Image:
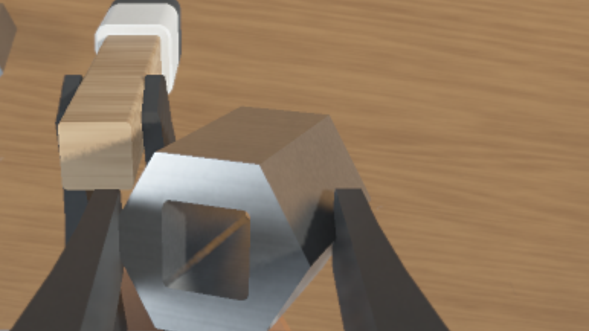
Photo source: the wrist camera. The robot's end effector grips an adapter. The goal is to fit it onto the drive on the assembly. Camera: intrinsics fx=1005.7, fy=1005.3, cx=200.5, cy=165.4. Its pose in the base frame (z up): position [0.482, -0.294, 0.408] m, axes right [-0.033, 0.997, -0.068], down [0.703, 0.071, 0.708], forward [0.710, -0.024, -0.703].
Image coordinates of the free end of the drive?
[96, 156]

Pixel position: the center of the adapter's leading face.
[282, 186]

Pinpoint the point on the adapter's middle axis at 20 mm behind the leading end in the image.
[239, 221]

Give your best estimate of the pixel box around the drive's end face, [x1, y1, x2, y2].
[57, 122, 133, 190]

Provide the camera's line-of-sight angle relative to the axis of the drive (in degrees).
23

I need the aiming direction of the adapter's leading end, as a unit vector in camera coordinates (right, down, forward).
[0.39, -0.25, 0.89]

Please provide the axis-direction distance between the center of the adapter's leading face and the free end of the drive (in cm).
0.7

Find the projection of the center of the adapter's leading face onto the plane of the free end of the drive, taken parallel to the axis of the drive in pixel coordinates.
[281, 170]

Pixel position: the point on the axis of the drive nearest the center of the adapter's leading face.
[89, 171]

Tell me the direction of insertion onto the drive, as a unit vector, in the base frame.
[0.40, 0.00, -0.92]

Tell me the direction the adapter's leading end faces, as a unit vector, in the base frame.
[0.44, 0.35, -0.82]

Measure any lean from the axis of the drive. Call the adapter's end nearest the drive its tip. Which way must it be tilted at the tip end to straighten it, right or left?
left

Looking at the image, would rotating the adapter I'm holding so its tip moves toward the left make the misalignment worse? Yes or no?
No

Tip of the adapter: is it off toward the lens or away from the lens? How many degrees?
Away from the lens, 3°

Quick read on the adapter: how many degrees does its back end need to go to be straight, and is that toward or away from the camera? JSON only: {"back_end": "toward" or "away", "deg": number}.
{"back_end": "away", "deg": 3}

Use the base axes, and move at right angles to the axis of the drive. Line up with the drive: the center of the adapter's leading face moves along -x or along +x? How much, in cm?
0.0 cm

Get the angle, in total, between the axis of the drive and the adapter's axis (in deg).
21
